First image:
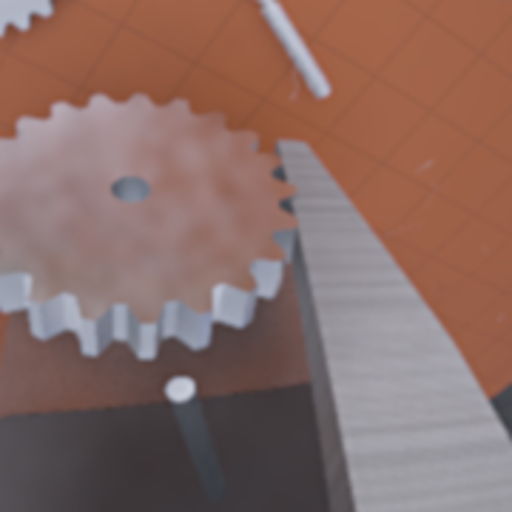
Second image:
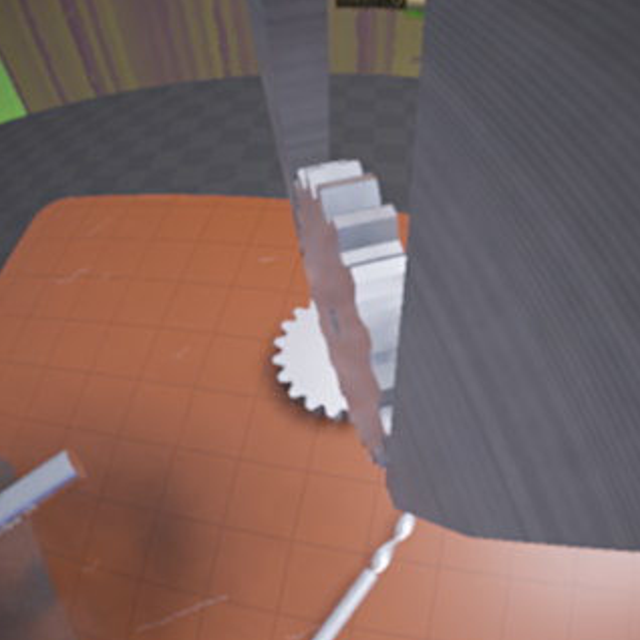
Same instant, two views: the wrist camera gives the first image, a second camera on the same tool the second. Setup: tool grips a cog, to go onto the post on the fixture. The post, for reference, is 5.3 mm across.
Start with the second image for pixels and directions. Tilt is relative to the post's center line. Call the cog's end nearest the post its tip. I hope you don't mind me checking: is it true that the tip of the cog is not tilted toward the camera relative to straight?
Yes
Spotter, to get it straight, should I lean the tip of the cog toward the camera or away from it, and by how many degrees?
Toward the camera, 8°
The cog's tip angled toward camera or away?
away
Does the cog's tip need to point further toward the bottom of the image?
Yes
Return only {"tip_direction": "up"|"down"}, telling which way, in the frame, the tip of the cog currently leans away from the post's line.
{"tip_direction": "up"}
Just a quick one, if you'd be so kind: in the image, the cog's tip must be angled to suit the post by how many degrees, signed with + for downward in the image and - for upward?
+12°
